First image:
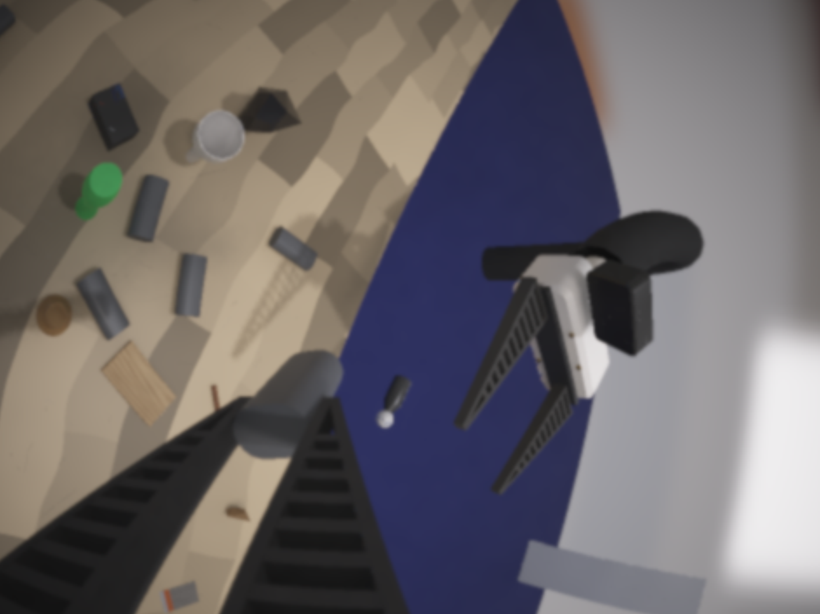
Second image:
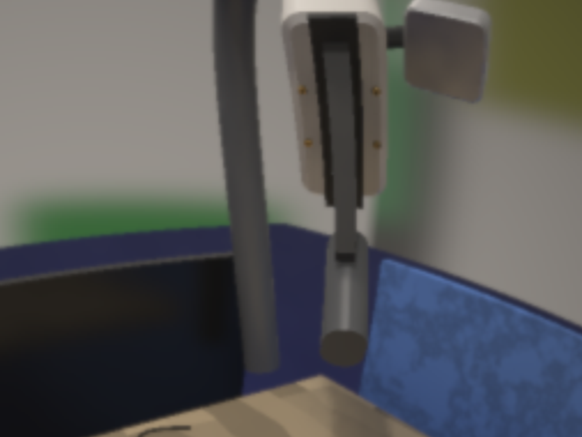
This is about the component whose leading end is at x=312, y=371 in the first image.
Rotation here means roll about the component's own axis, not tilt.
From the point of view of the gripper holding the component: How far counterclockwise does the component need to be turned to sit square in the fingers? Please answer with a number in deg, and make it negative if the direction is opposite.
-6.8

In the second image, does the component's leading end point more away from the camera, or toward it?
Toward

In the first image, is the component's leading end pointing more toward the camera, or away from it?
Away
